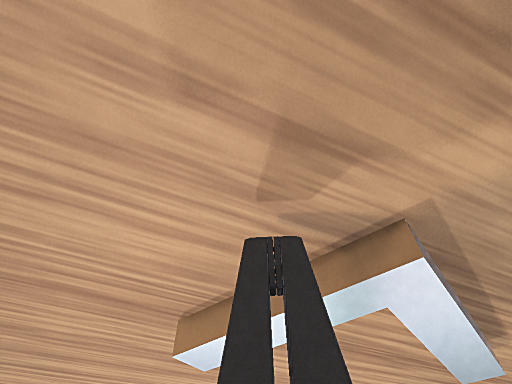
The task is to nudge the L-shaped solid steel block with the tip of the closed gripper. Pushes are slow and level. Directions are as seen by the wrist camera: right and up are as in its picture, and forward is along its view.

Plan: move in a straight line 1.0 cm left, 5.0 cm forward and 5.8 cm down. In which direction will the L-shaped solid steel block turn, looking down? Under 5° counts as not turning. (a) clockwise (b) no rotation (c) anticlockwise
c

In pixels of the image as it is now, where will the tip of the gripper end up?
(245, 350)

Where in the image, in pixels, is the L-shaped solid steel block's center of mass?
(366, 316)
